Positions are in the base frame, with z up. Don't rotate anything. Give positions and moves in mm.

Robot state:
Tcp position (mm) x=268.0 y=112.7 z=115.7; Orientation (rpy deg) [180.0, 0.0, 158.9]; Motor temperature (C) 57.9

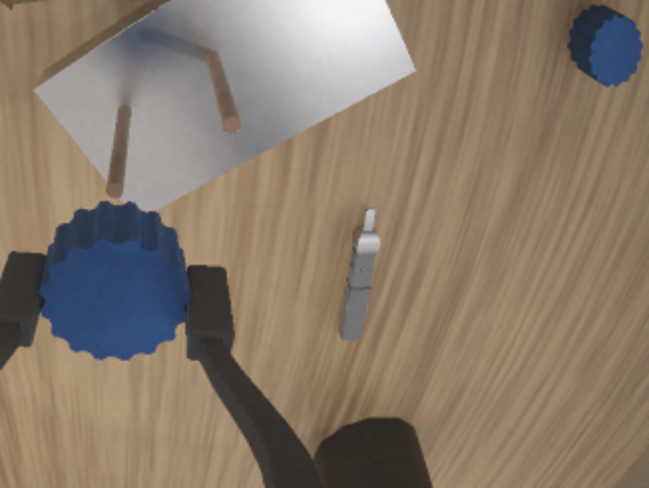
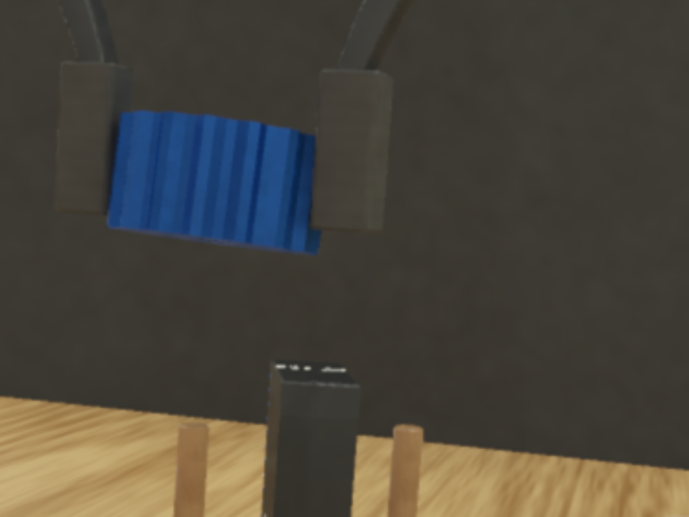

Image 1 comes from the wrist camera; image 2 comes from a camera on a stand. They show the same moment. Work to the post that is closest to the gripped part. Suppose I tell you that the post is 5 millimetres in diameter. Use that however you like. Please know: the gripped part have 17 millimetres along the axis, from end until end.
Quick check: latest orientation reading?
[180.0, 0.0, 158.9]
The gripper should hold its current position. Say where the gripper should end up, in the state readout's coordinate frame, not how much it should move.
x=268.0 y=112.7 z=115.7
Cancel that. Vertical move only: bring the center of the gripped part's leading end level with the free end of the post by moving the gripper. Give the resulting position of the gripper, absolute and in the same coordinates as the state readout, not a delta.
x=268.0 y=112.7 z=86.0
